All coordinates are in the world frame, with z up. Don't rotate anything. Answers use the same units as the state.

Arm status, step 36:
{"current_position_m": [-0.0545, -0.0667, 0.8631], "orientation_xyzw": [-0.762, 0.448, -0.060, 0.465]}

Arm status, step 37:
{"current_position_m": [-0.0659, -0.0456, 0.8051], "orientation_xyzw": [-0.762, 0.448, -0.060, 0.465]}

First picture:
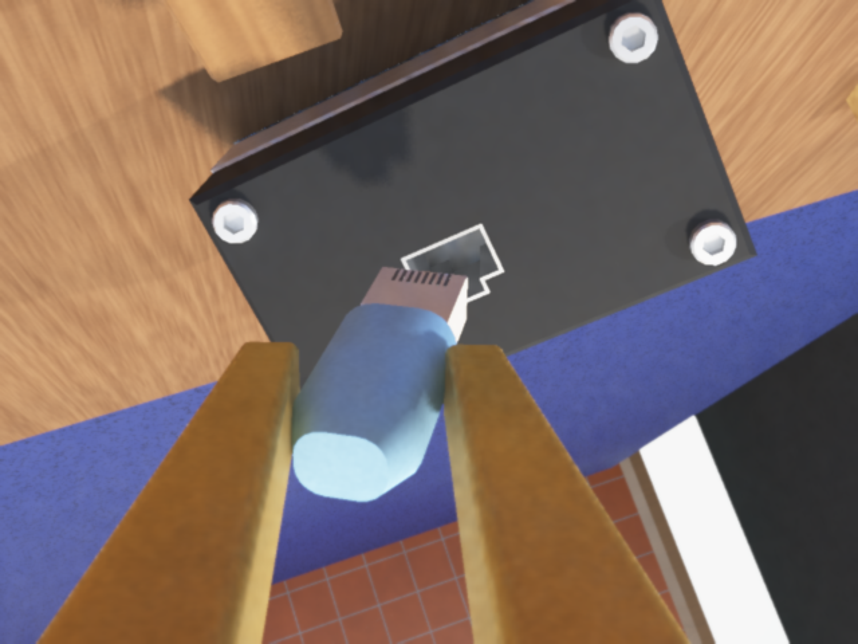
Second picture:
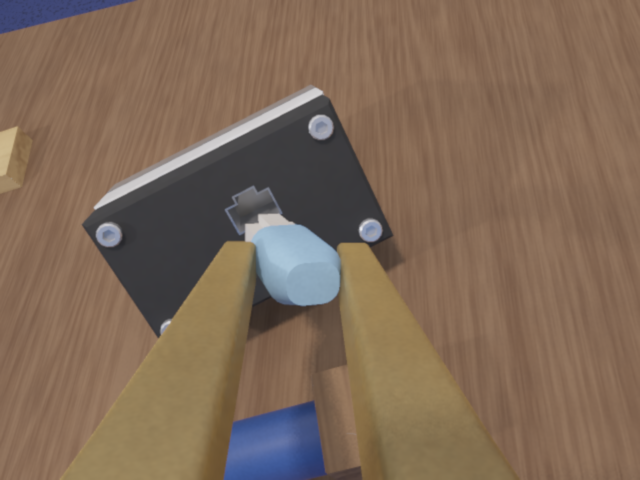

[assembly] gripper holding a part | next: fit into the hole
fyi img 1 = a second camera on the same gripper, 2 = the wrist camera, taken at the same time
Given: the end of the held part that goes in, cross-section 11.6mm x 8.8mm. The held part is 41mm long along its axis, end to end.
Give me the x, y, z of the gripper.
[-0.0659, -0.0456, 0.8051]
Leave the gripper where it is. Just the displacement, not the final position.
[0.0000, 0.0000, 0.0000]
